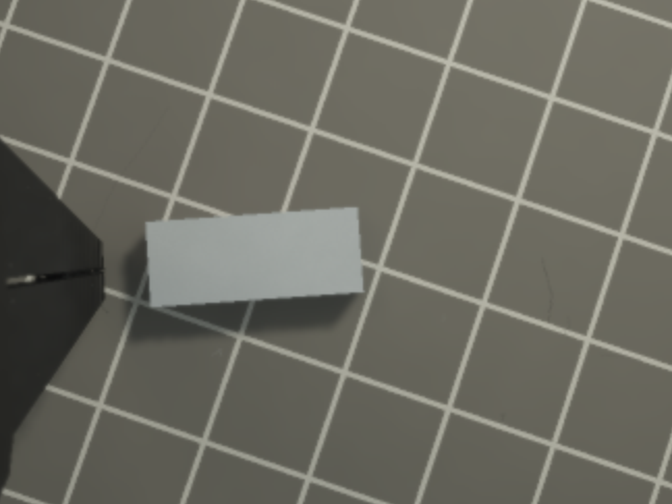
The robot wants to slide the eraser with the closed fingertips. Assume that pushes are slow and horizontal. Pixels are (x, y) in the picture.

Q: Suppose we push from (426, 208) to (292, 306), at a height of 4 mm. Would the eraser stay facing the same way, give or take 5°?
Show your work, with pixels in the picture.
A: In the picture, it goes mostly left.
The center of mass is at (256, 256).
The push's line passes below the center of mass.
Pushing left, below the center of mass, turns it clockwise.
Answer: No.
